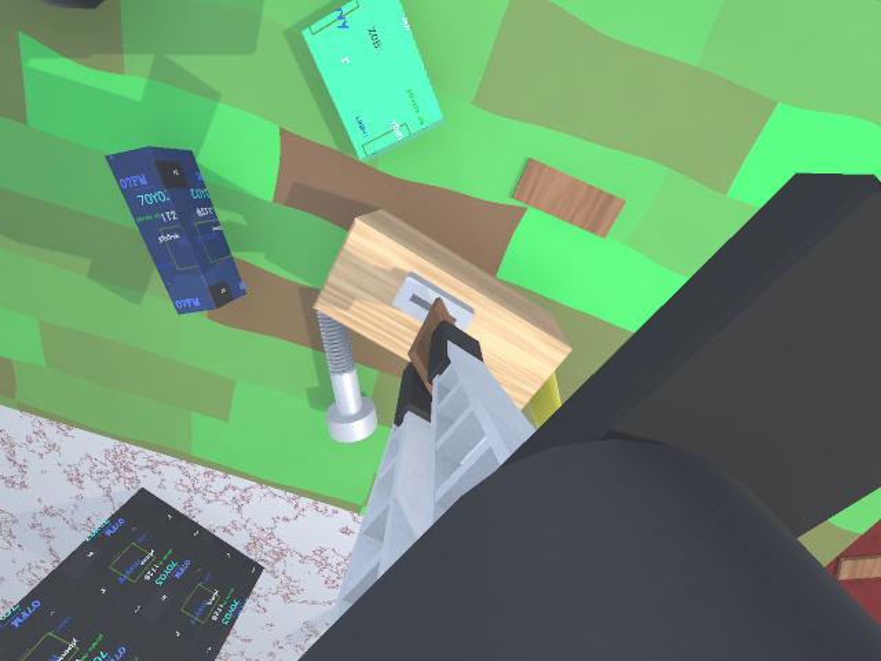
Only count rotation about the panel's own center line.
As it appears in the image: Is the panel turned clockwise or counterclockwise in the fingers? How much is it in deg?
28° clockwise
